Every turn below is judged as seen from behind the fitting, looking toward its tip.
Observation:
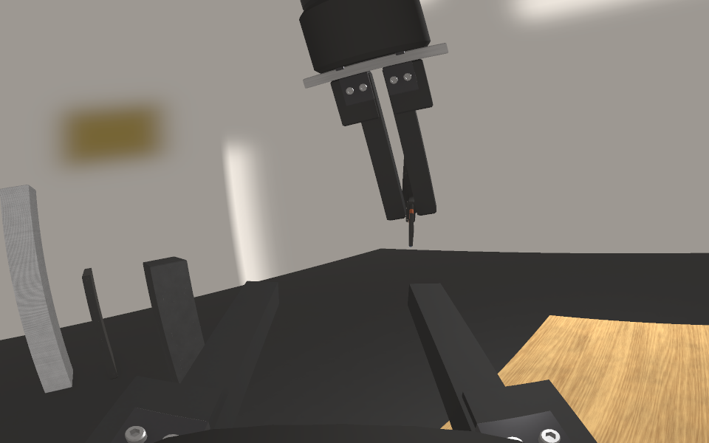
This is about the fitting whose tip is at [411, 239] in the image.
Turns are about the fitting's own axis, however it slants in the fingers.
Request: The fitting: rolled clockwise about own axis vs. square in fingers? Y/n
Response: no
